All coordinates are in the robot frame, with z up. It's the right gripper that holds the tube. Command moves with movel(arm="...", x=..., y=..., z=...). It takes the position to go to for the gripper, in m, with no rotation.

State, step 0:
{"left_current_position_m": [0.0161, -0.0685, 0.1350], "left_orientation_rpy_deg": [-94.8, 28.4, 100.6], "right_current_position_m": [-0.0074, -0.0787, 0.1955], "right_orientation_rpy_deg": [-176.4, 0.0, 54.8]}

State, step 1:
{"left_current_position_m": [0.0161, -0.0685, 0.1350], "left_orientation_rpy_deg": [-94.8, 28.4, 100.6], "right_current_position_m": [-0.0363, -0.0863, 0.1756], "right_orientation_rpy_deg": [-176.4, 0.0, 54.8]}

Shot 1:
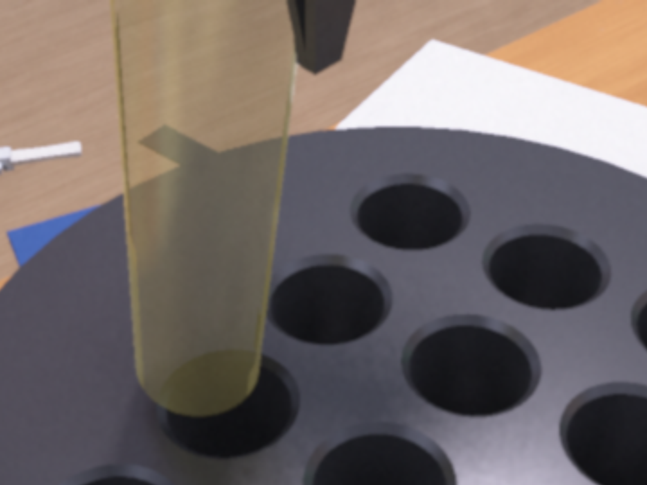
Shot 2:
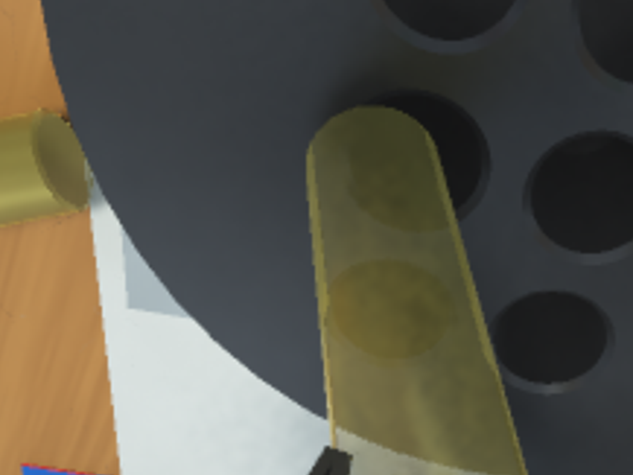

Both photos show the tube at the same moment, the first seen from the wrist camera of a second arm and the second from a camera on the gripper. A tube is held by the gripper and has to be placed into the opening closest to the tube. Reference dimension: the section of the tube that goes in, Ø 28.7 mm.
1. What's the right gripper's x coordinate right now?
-0.0363 m
